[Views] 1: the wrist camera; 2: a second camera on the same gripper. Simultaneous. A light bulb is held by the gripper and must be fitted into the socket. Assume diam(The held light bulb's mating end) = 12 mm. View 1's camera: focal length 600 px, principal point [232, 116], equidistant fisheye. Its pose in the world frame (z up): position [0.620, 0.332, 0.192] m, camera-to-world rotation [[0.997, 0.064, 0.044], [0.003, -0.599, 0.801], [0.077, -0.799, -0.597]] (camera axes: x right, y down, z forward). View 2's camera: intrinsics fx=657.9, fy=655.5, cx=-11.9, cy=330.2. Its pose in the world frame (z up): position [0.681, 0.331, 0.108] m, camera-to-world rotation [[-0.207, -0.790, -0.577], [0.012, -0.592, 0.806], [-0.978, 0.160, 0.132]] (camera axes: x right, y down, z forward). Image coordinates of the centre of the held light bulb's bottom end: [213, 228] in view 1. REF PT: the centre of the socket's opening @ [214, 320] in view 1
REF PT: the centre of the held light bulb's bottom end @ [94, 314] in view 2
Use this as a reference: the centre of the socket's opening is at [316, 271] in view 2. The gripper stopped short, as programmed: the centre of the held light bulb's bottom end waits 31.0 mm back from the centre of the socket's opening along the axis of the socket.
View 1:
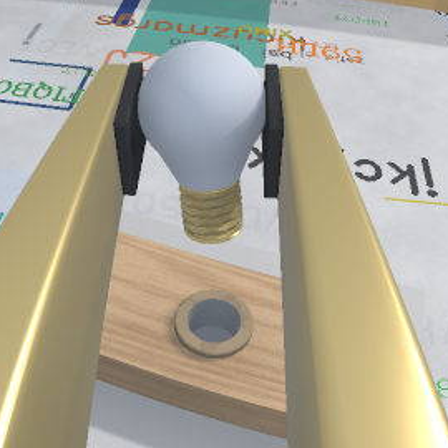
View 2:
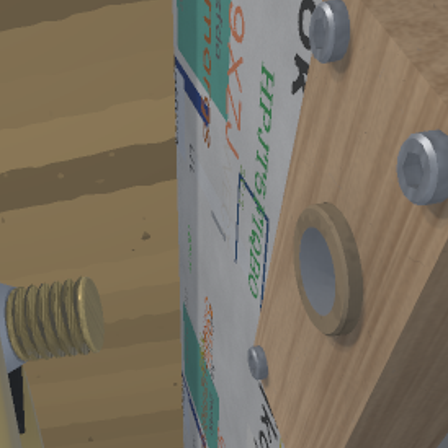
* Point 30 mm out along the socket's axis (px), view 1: [222, 235]
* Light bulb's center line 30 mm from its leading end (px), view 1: [200, 84]
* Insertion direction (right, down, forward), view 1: [-0.08, 0.80, 0.60]
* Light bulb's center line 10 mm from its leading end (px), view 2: [31, 323]
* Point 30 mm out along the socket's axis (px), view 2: [101, 306]
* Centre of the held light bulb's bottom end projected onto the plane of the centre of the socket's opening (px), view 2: [312, 278]
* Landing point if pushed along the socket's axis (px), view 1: [206, 316]
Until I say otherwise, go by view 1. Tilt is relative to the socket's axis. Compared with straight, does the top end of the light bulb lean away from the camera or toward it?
away
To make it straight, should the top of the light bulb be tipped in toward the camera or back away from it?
It should be tipped 13.0 degrees in toward the camera.
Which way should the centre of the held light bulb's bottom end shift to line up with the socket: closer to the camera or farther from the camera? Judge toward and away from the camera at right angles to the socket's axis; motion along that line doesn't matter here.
Closer
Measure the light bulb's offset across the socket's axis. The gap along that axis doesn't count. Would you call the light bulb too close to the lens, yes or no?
No
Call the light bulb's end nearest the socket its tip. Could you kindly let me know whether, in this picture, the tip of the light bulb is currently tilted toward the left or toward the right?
The tip is tilted toward the right.
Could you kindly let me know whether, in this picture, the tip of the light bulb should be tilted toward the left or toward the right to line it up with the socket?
The tip should be tilted toward the left.
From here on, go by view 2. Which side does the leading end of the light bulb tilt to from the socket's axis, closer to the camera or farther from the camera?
Closer
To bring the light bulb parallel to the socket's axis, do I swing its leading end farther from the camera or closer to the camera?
Farther
